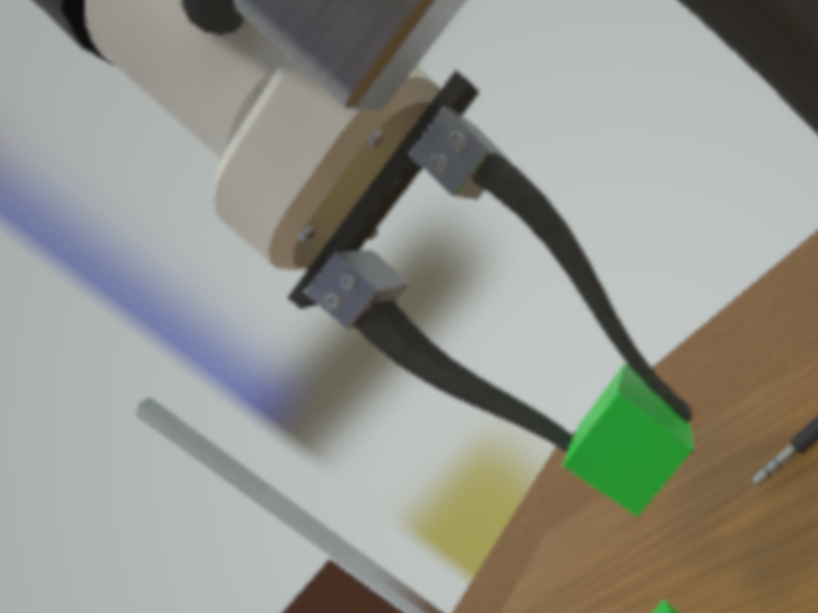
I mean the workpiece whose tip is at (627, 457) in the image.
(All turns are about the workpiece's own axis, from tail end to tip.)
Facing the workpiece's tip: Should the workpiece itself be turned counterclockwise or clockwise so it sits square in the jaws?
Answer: clockwise
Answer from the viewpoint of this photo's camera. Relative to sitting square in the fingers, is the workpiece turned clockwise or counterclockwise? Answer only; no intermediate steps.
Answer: counterclockwise
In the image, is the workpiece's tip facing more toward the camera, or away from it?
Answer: toward
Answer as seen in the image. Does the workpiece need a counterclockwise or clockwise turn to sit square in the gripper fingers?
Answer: clockwise
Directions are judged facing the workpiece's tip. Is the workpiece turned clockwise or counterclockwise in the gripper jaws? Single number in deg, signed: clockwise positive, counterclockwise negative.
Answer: -8
